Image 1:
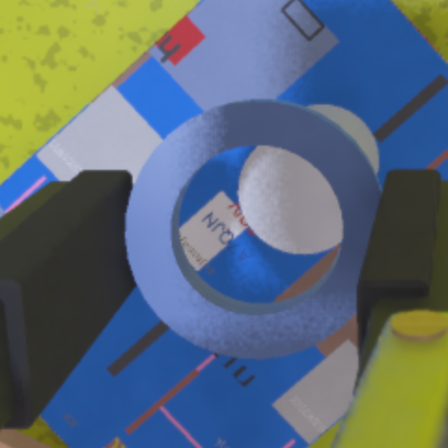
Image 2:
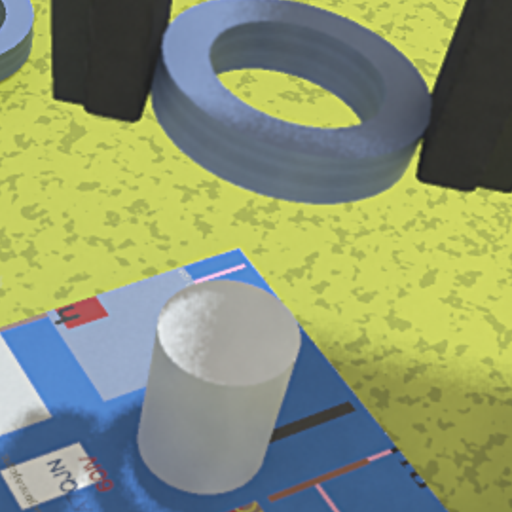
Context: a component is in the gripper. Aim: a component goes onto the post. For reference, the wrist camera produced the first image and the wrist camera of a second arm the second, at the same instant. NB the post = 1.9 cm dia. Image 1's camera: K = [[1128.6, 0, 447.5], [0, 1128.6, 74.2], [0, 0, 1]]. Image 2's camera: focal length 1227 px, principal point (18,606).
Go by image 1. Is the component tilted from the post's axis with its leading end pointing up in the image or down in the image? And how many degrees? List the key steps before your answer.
Leading end at (261,222)
10 mm back along its center line: (253,236)
If it were straight, that would be at (245,245)
The difference has a component of 8.8 px up in the image
At about 8.56 px/mm, that's 8.8 / 8.56 = 1.0 mm
Its rear end leans asin(1.0 / 10) = 6° that way, so its leading end points down in the image
So: 6° down

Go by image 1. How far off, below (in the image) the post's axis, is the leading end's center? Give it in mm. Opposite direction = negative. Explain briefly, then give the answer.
Leading end at (261,222), post at (301,192)
Gap along the axis ≈ 30.1 mm
Pushed straight on, it lands at (300,169)
Its miss has a component of 23.5 px up in the image
Scale that way ≈ 6.57 px/mm
Offset = 23.5 / 6.57 = 3.6 mm
So: -3.6

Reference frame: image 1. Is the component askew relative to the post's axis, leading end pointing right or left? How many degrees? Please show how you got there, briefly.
Leading end at (261,222)
10 mm back along its center line: (253,236)
If it were straight, that would be at (245,245)
The difference has a component of 8.3 px right
At about 8.77 px/mm, that's 8.3 / 8.77 = 0.9 mm
Its rear end leans asin(0.9 / 10) = 5° that way, so its leading end points left
So: 5° left
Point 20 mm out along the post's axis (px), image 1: (278,228)
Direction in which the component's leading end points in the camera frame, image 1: [-0.07, -0.03, 1.00]
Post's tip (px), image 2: (229,331)
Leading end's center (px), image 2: (280,120)
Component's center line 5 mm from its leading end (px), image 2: (295,80)
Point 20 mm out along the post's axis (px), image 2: (258,212)
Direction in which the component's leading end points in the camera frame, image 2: [-0.15, 0.57, 0.81]
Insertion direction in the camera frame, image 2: [-0.03, 0.52, 0.86]
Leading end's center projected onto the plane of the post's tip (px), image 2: (232,312)
